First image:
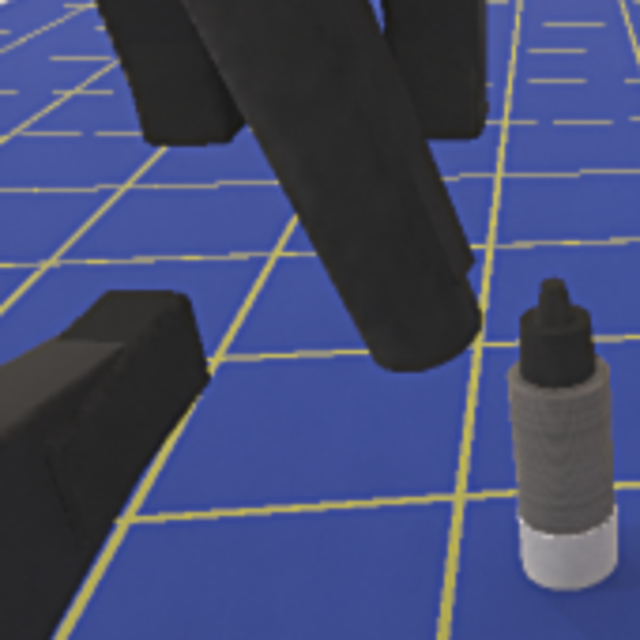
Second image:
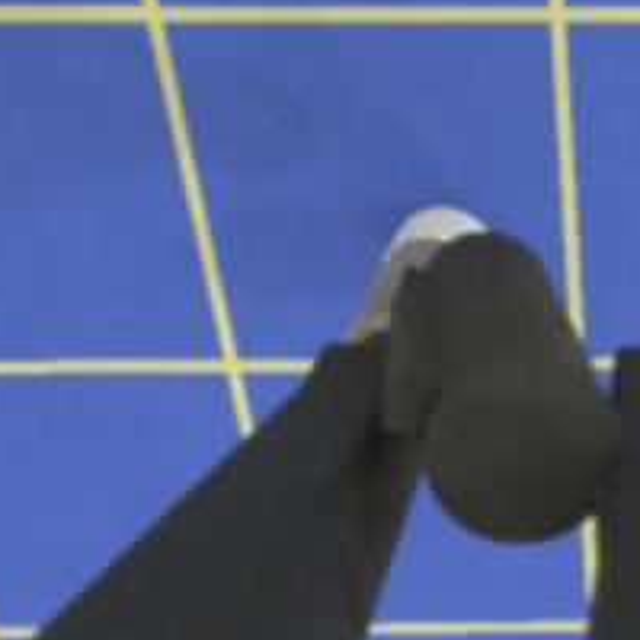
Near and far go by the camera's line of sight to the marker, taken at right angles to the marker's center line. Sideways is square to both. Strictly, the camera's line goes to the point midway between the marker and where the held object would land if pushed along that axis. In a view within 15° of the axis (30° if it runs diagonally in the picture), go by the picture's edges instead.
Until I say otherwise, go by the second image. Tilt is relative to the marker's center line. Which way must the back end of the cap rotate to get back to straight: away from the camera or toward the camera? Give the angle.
Away from the camera, 16°
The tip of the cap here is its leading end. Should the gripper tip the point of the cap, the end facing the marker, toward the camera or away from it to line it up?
Toward the camera
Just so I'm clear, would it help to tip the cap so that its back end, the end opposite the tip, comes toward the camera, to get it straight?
No
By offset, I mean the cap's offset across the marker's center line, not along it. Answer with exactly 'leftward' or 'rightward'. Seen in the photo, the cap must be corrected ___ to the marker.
leftward
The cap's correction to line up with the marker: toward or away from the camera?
Away
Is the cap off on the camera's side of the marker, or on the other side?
the camera's side
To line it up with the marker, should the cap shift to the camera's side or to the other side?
the other side
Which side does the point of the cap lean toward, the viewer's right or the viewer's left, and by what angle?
The viewer's left, 6°
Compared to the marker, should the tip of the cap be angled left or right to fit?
Right.
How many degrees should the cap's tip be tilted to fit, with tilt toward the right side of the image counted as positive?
6°
